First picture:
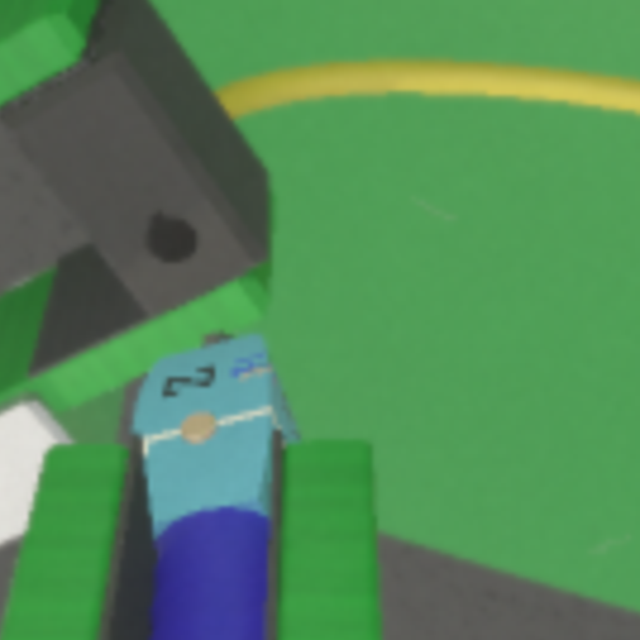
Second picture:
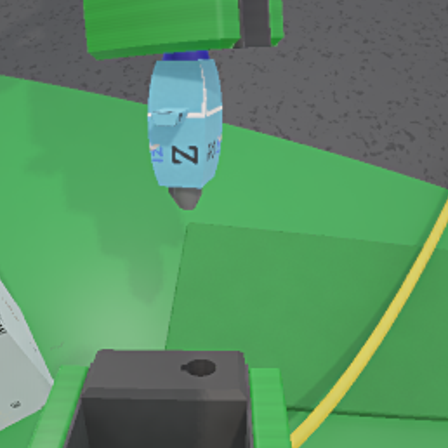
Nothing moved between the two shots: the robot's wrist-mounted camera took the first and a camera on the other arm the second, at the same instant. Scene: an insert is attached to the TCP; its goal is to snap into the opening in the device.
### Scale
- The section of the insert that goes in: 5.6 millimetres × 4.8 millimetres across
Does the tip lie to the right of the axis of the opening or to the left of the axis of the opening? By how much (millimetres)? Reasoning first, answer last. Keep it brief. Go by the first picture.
Tip at (224,343), opening at (171,240)
Gap along the axis ≈ 26.3 mm
Pushed straight in, it lands at (230,188)
Its miss has a component of 55.0 px to the right
Scale that way ≈ 9.91 px/mm
Offset = 55.0 / 9.91 = 5.5 mm
So: Right, 5.5 mm
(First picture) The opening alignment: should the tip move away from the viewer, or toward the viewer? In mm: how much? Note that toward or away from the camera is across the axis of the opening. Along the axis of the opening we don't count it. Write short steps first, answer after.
The first picture: tip at (224,343), opening at (171,240)
The second picture: tip at (188,208), opening at (200,367)
Let g be the gap along the axis, d the offset away from the first picture's camera, and s the offset to the right in the first picture
s ≈ 5.5 mm
In the first picture it looks 8.3 mm out along the axis: 0.53 g + 0.85 d - 0.03 s = 8.3
In the second picture it looks 26.6 mm out along the axis: 0.83 g - 0.35 d + 0.44 s = 26.6
Solving: g = 26.4 mm, d = -6.5 mm
So: Away, 6.5 mm
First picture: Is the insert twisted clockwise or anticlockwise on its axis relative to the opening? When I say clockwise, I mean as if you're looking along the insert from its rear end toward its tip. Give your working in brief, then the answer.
Across its tip, its midline runs from (212,346) to (236,340)
Matched to the opening, that would run from (213,348) to (235,338)
So it's rolled about 14° clockwise
So: Clockwise
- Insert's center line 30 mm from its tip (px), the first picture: (216,596)
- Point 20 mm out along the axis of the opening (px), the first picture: (160,356)
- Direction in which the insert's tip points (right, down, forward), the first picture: [-0.06, -0.49, 0.87]
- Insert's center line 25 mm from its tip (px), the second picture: (186,58)
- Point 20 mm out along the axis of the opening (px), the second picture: (198,262)
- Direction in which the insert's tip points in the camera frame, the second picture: [0.00, 0.91, 0.41]
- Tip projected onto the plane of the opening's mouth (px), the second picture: (191,342)
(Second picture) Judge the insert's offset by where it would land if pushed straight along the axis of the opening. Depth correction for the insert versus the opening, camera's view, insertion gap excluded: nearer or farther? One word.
nearer
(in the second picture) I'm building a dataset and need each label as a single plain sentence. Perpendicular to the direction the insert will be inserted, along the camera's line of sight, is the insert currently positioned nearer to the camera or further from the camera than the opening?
It is positioned further from the camera.
